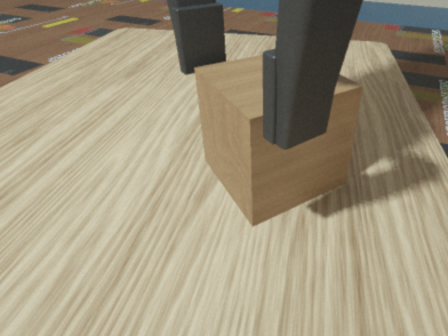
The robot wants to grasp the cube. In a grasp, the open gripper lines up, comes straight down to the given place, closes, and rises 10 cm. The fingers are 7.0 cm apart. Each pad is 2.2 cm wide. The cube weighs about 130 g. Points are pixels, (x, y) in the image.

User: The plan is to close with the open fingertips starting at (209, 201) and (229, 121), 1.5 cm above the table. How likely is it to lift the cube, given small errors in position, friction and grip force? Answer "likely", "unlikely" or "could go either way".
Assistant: unlikely
